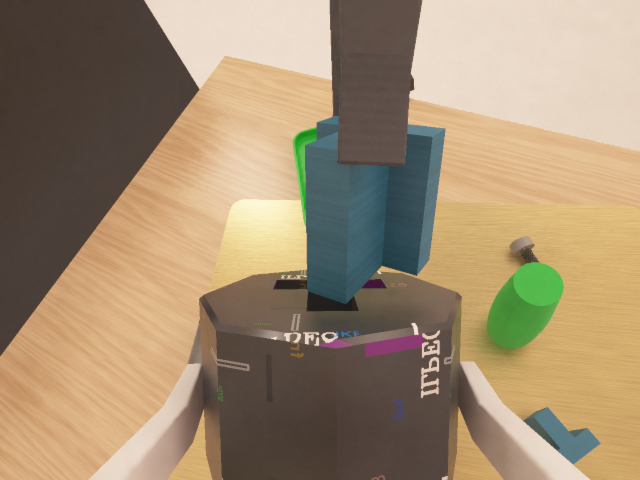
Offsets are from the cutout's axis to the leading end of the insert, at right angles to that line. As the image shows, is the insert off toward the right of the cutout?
Yes

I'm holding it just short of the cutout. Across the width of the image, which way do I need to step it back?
To the left.

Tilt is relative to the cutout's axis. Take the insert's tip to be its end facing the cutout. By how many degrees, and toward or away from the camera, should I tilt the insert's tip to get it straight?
19 degrees, toward the camera.

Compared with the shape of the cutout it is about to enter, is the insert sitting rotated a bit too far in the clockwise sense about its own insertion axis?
Yes

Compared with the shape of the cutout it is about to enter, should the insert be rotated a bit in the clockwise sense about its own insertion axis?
No

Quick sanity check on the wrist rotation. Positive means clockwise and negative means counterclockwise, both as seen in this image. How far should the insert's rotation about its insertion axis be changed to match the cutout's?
-32°
